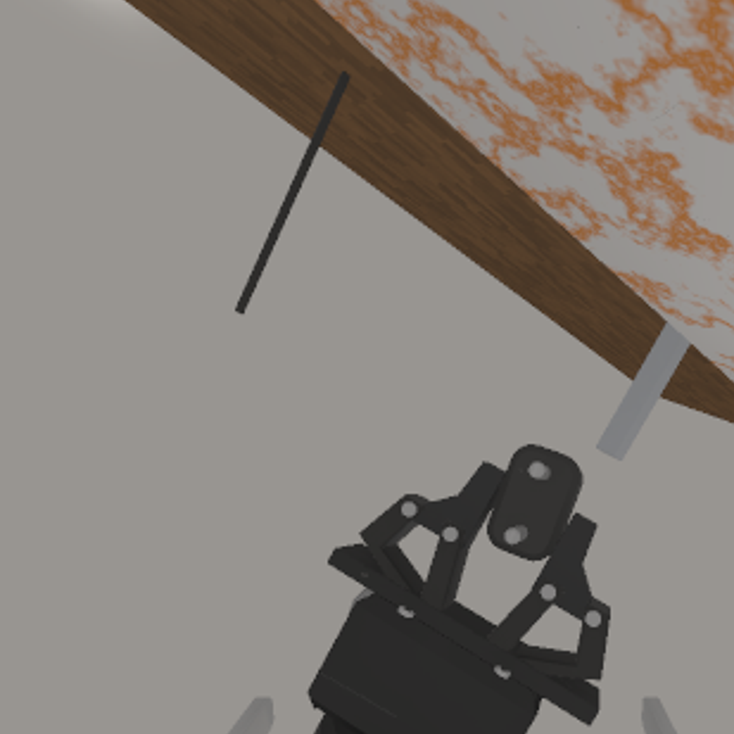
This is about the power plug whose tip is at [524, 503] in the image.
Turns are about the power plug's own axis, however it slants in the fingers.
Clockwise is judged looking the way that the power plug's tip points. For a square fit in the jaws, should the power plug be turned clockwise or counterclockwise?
counterclockwise
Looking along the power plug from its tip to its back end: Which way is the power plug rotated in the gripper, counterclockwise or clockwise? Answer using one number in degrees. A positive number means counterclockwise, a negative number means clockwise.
9
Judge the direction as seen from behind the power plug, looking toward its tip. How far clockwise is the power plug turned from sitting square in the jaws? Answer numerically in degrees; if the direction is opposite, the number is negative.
9
